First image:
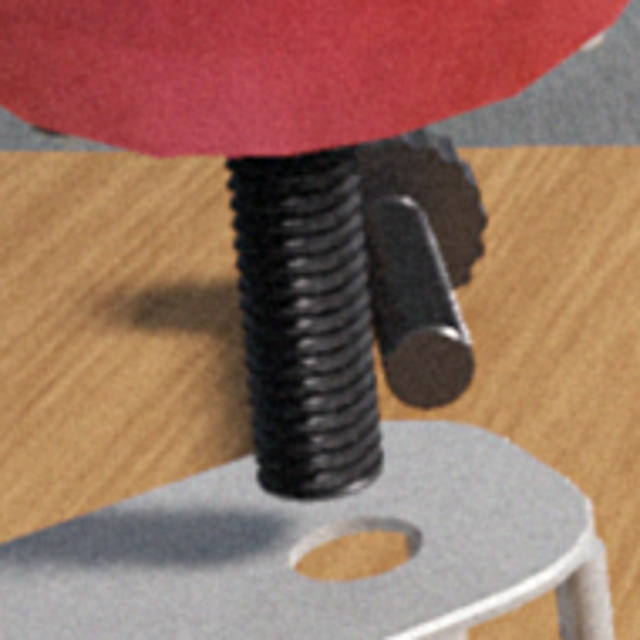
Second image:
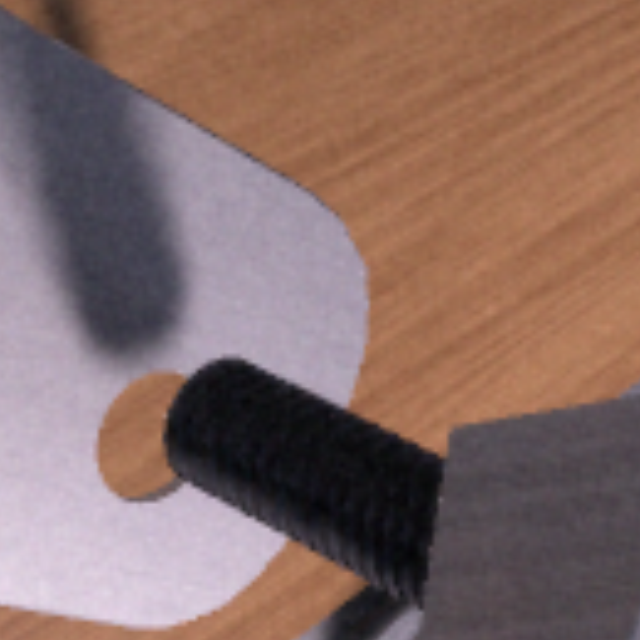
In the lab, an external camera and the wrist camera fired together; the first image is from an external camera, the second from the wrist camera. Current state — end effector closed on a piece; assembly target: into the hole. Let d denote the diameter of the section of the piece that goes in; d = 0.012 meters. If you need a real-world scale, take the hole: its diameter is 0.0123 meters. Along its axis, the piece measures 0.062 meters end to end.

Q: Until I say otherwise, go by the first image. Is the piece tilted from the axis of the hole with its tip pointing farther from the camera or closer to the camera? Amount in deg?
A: 0°
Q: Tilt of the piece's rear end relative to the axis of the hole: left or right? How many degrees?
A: Right, 3°
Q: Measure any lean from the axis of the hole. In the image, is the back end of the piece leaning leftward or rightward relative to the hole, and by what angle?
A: Rightward, 3°
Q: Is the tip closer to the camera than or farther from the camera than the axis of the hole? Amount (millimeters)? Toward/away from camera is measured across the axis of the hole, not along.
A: Farther, 3 mm
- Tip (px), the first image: (321, 476)
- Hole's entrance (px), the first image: (356, 548)
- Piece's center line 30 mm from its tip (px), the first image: (292, 173)
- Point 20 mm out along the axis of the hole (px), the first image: (328, 352)
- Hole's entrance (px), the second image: (155, 437)
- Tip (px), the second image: (214, 420)
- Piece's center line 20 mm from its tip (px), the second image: (387, 510)
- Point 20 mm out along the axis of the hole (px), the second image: (315, 521)
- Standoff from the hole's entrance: 6 mm
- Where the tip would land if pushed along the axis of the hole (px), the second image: (164, 395)
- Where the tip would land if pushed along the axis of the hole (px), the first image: (330, 537)
